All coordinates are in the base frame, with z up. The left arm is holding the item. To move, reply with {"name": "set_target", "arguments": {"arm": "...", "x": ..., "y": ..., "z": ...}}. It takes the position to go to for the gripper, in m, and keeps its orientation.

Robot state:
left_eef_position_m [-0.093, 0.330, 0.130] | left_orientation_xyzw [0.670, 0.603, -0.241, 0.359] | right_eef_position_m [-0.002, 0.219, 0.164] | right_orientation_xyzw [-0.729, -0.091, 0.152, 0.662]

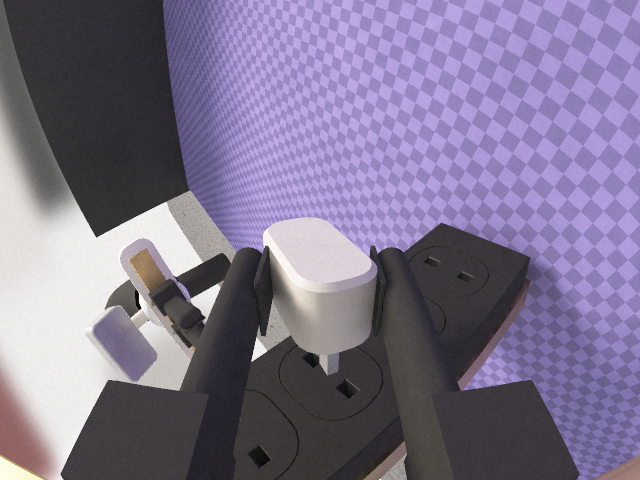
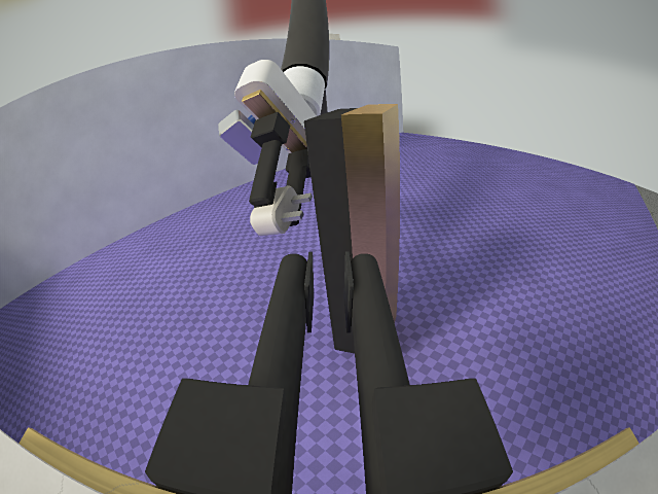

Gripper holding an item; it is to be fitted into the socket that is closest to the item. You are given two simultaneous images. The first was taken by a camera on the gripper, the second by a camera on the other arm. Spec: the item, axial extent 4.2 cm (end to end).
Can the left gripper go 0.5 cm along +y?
{"name": "set_target", "arguments": {"arm": "left", "x": -0.093, "y": 0.335, "z": 0.130}}
